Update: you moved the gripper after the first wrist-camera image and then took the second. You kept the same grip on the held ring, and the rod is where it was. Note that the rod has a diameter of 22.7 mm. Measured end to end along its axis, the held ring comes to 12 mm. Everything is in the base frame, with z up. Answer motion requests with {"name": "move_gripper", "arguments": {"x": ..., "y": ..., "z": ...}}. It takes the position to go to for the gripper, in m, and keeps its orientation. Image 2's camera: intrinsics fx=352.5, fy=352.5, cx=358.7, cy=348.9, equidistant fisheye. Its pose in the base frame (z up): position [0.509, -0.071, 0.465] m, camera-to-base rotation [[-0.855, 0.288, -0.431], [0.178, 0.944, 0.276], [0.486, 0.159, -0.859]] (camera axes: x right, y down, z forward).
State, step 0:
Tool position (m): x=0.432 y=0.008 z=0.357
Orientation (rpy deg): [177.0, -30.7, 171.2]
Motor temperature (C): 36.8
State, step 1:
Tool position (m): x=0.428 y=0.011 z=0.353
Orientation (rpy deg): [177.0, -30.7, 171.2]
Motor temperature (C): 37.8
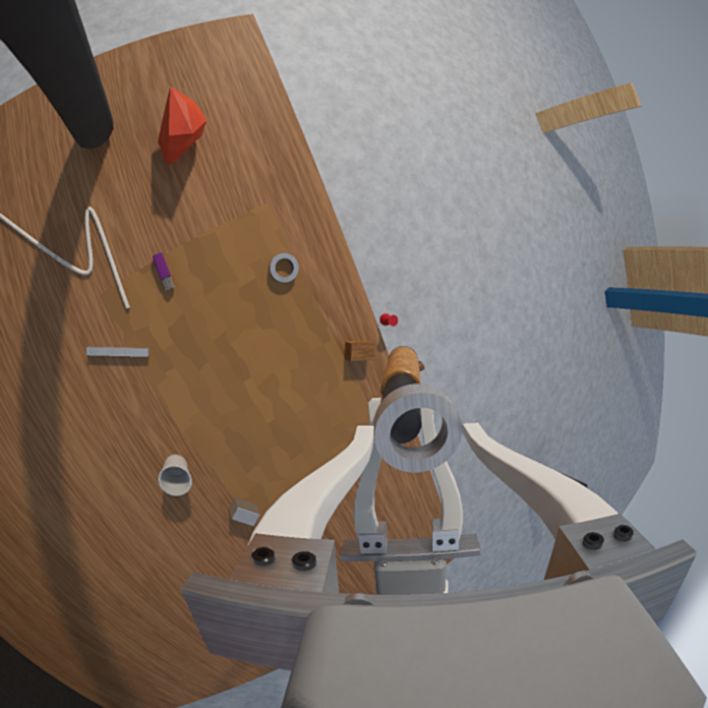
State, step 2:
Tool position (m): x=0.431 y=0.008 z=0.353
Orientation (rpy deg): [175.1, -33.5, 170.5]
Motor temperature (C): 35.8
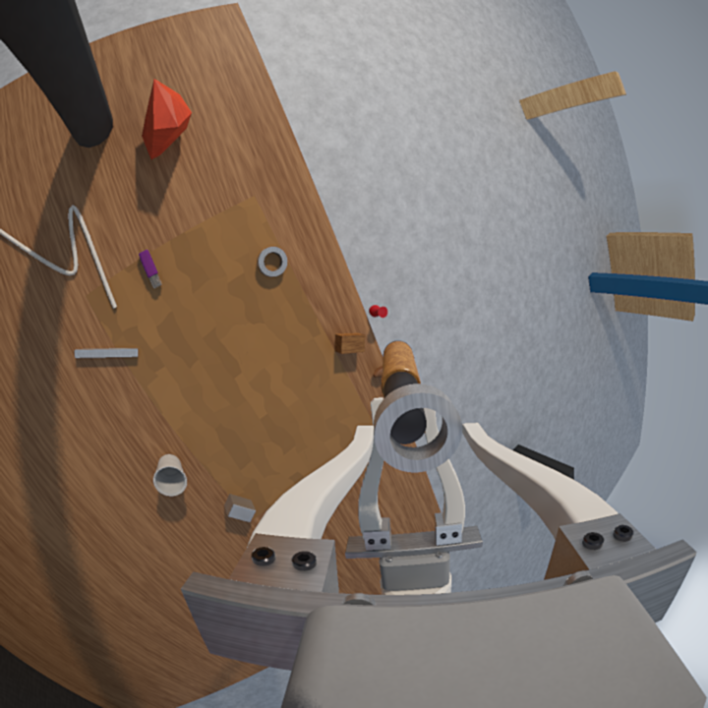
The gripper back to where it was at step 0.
{"name": "move_gripper", "arguments": {"x": 0.432, "y": 0.008, "z": 0.357}}

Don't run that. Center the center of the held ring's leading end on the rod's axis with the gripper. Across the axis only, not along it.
{"name": "move_gripper", "arguments": {"x": 0.436, "y": 0.014, "z": 0.350}}
